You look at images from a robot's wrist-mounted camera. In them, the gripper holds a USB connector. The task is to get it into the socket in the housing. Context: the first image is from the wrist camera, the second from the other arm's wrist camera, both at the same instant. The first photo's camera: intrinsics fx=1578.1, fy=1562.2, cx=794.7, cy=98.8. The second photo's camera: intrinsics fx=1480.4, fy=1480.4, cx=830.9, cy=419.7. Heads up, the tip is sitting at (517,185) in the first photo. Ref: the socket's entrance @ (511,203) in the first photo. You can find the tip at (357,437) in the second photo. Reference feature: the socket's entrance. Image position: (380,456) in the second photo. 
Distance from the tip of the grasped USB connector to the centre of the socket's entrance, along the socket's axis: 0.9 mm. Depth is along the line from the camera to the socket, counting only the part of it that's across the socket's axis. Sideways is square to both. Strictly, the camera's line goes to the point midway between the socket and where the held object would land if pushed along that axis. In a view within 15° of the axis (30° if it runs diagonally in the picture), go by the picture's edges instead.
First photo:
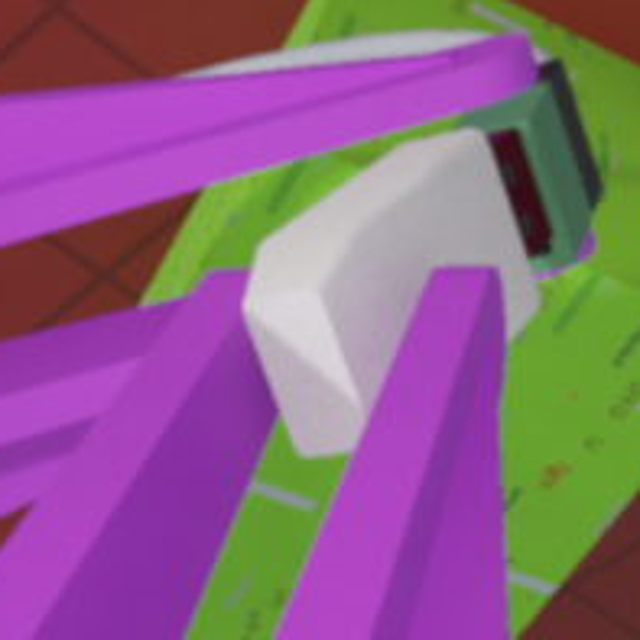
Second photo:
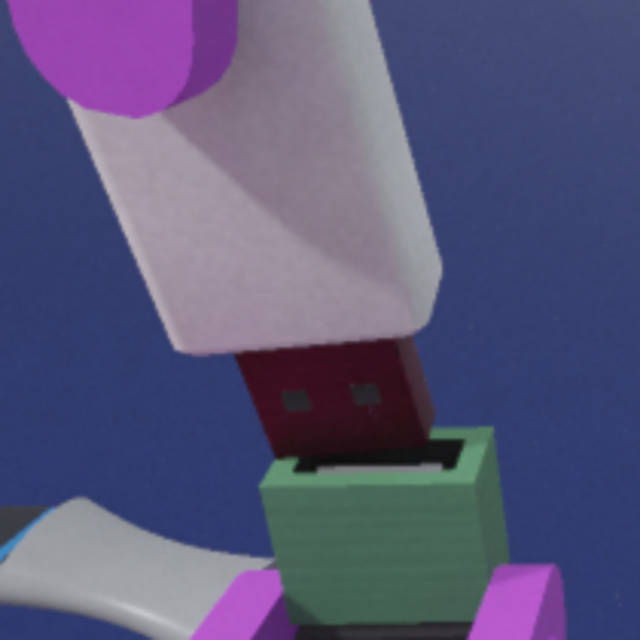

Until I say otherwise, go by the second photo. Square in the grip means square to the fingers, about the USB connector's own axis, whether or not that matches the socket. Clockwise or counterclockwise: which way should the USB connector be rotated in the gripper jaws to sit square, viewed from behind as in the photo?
Clockwise
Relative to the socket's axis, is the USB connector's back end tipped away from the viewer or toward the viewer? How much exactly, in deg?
Toward, 8°
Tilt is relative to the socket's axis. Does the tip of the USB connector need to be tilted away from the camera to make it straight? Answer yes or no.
no
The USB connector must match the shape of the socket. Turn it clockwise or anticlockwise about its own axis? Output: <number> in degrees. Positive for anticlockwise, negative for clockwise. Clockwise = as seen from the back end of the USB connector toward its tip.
-1
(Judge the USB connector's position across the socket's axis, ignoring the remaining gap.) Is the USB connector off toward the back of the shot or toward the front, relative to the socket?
Toward the back
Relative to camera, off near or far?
Far
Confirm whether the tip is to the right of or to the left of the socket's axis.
Left
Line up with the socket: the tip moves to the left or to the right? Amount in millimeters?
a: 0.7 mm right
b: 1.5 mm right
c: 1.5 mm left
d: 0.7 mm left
b
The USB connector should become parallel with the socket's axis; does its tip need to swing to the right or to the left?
Left
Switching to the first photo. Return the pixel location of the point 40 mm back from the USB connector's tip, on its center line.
(329,354)
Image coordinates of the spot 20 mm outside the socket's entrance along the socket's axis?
(470,285)
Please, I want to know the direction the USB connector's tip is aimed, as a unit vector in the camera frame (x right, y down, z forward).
[0.19, -0.27, 0.94]
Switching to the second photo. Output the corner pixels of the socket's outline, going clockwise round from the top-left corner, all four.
(308,441), (466,438), (455,471), (289,474)
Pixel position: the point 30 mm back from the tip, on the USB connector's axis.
(235,89)
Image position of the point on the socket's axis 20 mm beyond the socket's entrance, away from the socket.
(339,216)
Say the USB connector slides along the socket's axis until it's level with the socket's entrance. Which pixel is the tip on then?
(358,447)
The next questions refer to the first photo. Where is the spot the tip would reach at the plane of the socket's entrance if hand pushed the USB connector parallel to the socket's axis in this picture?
(518,182)
